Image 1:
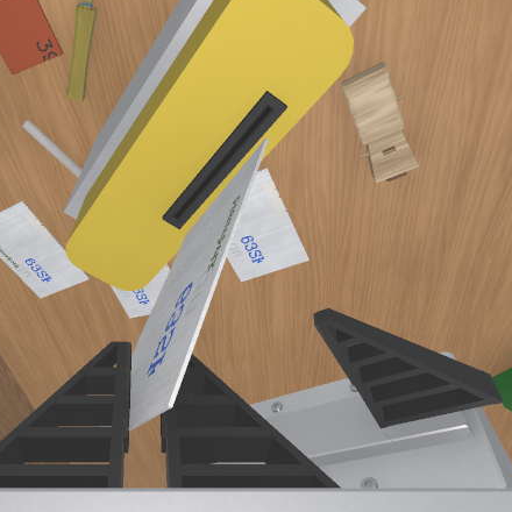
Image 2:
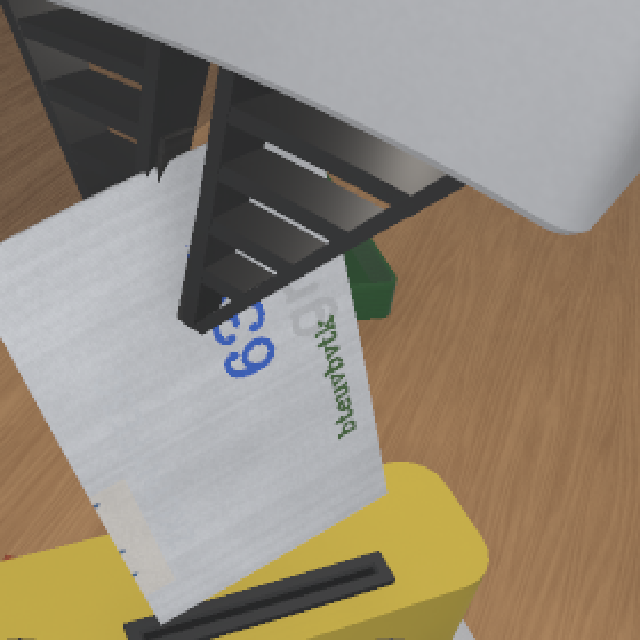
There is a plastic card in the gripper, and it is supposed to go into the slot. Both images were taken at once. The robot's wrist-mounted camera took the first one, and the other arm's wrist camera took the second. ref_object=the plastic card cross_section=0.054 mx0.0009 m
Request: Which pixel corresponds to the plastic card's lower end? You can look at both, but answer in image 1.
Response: [221, 193]
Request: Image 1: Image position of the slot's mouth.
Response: [218, 169]
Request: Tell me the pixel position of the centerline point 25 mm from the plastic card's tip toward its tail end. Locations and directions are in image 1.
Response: [200, 245]
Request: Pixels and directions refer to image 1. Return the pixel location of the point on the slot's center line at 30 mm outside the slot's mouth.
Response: [218, 216]
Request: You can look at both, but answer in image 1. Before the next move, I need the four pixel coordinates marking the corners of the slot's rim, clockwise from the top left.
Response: [267, 108], [271, 111], [178, 219], [174, 216]
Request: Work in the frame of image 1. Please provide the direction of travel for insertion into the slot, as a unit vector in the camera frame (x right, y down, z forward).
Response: [0.12, -0.65, 0.75]
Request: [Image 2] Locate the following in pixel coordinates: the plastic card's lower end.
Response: [276, 557]
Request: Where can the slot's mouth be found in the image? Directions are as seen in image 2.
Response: [264, 601]
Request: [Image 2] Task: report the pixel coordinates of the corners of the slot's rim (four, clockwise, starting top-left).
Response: [145, 631], [370, 566], [374, 572], [148, 638]
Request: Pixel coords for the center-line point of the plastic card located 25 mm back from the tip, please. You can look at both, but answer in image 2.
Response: [248, 474]
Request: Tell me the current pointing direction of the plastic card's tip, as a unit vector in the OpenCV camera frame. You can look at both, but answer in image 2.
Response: [0.27, 0.65, 0.71]
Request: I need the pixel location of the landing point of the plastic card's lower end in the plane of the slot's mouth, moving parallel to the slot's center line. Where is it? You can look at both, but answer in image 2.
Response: [269, 602]
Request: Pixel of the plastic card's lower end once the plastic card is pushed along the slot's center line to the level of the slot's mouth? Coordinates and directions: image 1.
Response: [221, 168]
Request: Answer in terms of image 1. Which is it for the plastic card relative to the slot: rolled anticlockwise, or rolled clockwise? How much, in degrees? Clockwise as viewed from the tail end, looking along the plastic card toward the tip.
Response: 7° anticlockwise
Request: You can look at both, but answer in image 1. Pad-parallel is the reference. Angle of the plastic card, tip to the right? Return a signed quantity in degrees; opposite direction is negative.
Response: +21
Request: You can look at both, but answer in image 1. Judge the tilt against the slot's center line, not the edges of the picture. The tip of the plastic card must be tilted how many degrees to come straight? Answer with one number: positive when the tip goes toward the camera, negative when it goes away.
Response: -8°
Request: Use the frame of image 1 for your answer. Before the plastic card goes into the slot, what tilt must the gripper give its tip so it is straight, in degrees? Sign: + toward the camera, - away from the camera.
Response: -8°
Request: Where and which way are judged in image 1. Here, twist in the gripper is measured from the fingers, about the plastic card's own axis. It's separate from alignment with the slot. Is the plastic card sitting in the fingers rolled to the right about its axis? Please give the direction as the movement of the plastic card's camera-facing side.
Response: yes
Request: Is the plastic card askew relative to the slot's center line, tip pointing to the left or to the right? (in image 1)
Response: right
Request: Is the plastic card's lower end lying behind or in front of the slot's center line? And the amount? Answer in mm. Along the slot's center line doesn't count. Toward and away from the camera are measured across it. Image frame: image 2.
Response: 0 mm
